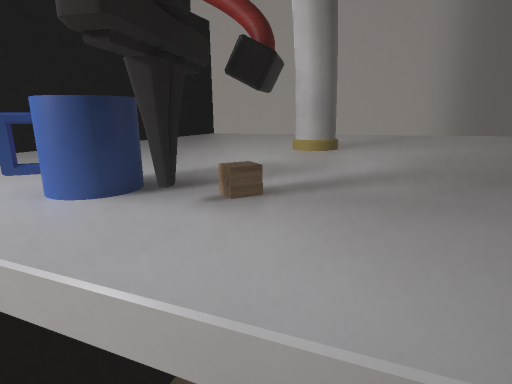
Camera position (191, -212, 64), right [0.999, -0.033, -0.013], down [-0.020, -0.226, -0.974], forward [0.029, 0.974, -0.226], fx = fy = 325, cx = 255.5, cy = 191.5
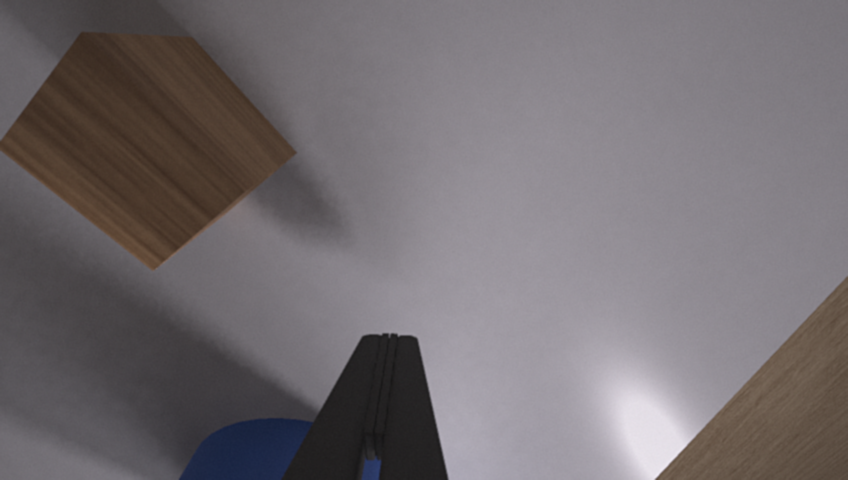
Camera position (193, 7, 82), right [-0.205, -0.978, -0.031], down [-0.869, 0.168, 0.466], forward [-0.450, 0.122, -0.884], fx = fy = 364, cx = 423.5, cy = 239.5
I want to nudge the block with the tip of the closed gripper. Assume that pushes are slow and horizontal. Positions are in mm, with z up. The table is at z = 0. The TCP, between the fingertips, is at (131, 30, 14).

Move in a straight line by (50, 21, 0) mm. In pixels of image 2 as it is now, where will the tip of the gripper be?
(221, 166)

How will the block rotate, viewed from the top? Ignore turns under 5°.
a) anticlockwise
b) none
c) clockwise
a

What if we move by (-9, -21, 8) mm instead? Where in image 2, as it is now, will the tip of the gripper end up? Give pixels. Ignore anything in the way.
(483, 385)
